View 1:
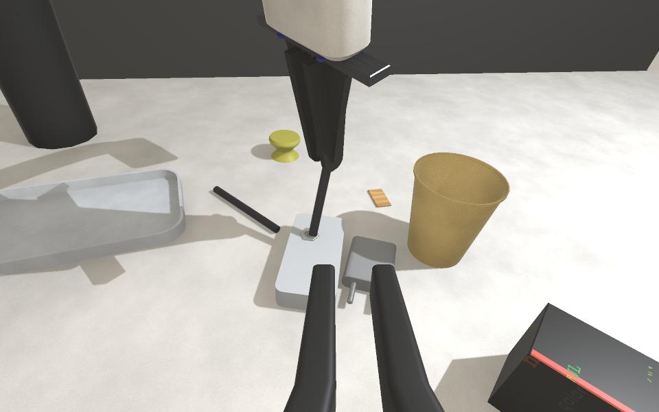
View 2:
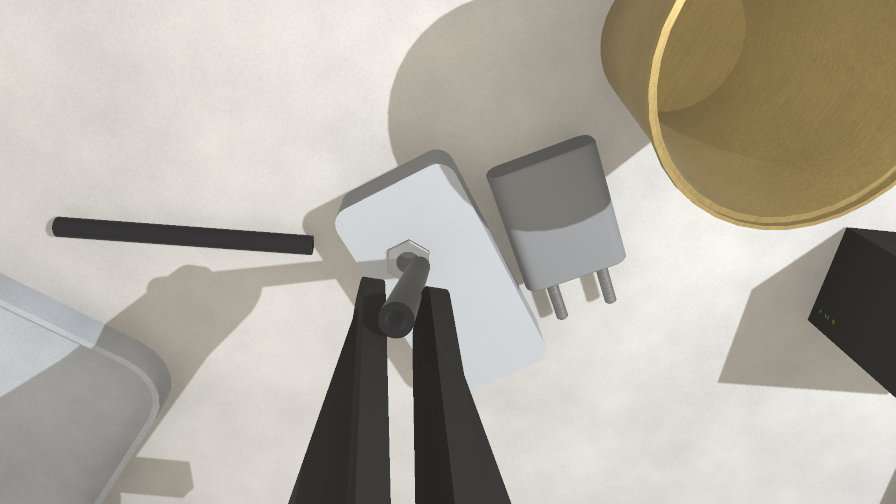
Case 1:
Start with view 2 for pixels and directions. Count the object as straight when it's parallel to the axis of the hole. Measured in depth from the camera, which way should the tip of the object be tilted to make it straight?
Toward the camera
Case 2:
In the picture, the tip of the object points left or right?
right
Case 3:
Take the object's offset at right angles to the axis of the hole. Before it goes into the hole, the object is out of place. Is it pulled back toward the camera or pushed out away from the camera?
Pushed out
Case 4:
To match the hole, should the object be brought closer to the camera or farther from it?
Closer
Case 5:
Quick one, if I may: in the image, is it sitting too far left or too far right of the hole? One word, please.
right
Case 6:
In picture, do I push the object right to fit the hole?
No
